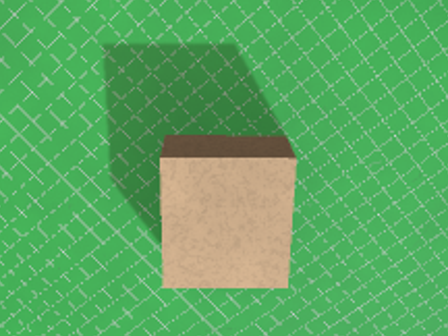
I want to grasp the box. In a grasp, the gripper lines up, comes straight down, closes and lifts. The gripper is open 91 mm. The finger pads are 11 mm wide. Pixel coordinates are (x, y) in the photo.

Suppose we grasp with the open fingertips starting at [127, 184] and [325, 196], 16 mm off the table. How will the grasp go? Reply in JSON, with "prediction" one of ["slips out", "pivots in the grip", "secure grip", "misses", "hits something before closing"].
{"prediction": "secure grip"}
